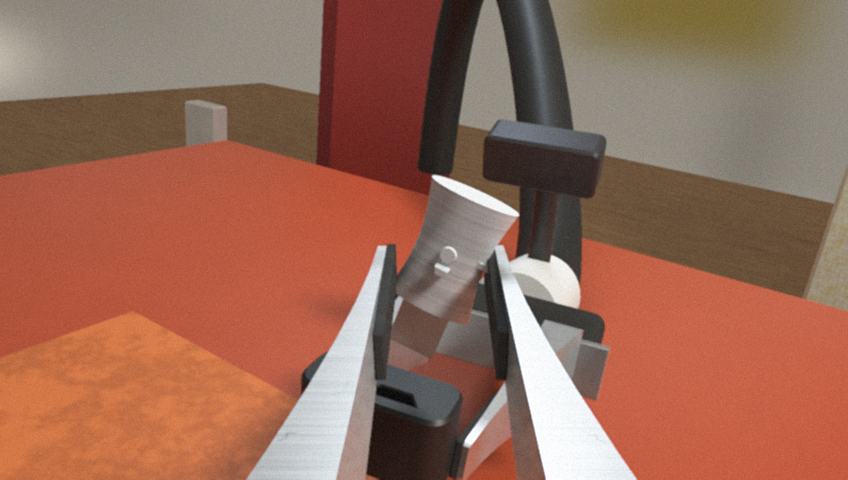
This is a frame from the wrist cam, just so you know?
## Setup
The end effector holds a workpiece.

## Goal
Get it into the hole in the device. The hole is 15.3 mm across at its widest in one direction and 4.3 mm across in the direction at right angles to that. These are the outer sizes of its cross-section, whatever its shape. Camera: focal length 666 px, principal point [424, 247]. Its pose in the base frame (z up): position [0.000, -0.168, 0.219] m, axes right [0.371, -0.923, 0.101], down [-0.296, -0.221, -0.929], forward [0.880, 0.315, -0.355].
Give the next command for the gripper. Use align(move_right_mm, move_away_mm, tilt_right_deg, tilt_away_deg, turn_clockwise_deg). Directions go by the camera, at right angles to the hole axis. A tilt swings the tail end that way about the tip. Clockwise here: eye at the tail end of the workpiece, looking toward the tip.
align(-3.7, -4.6, -15, 2, 5)
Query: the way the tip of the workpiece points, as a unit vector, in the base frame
[-0.01, 0.26, -0.97]
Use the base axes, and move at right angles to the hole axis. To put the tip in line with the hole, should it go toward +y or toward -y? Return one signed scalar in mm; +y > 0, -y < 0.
+2
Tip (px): [411, 345]
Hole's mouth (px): [393, 393]
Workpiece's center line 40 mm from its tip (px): [465, 219]
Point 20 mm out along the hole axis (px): [398, 330]
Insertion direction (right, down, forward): [-0.09, 0.91, 0.40]
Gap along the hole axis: 13 mm
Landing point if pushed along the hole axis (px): [407, 385]
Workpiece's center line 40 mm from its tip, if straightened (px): [424, 208]
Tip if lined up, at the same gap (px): [396, 353]
